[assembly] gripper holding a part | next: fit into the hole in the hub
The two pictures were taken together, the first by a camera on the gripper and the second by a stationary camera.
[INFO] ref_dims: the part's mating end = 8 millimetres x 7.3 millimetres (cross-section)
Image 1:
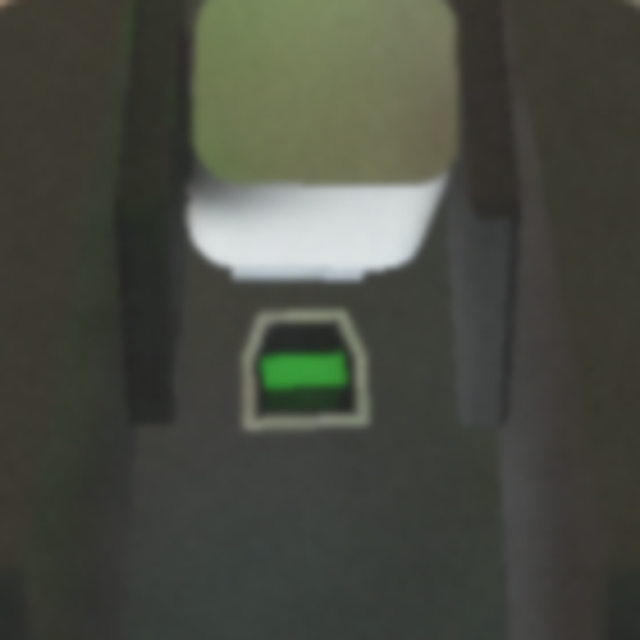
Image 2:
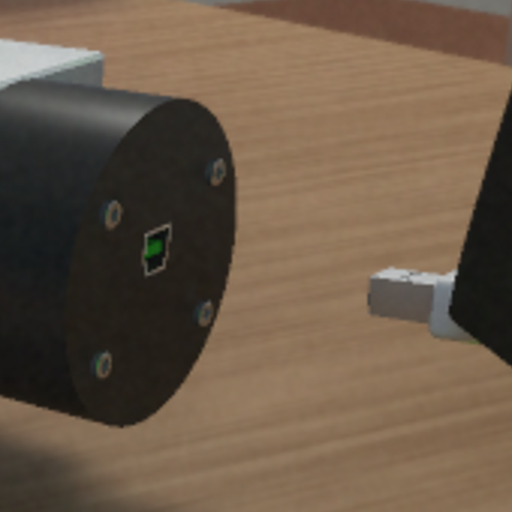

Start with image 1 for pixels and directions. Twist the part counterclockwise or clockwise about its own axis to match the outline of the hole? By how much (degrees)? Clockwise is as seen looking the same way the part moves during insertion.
3° counterclockwise

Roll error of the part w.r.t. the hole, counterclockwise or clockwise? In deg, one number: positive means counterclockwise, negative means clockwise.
-3

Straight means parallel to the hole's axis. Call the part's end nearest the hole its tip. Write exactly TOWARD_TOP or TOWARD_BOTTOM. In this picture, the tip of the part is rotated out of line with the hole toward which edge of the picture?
TOWARD_TOP

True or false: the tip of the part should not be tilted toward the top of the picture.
True

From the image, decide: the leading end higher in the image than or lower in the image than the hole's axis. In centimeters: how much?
0.03 cm higher

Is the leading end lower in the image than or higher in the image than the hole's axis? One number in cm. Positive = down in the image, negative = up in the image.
-0.03
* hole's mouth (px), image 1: (304, 368)
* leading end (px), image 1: (297, 219)
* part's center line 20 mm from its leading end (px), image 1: (314, 140)
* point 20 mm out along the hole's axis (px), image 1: (318, 308)
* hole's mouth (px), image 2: (156, 250)
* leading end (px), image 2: (376, 291)
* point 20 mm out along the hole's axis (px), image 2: (254, 269)
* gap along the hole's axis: 4.20 cm
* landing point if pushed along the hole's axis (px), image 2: (162, 249)
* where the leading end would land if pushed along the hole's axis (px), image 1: (272, 364)
